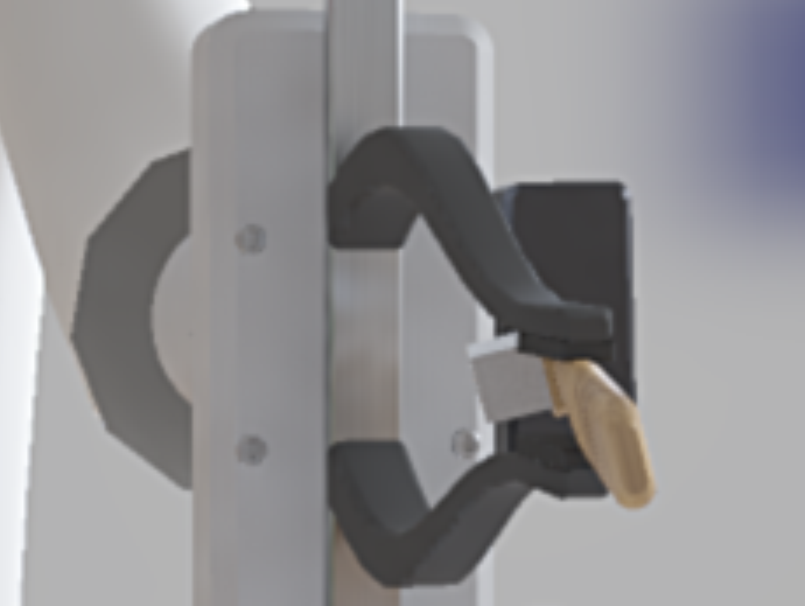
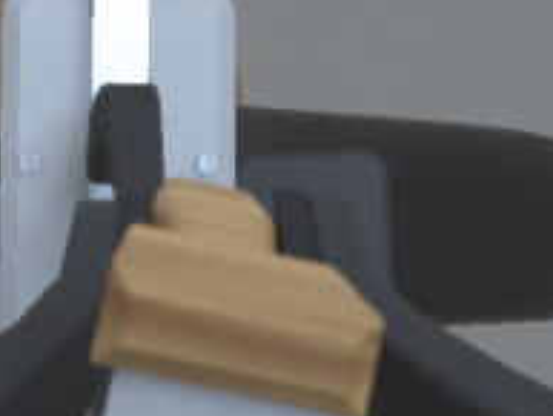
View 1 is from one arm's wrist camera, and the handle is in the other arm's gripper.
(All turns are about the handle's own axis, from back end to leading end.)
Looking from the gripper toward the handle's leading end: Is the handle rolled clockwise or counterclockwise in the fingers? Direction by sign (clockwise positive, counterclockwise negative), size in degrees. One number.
14
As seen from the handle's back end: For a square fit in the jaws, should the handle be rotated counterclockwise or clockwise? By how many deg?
14 deg counterclockwise
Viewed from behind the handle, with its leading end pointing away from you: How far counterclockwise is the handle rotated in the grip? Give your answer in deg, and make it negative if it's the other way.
-14
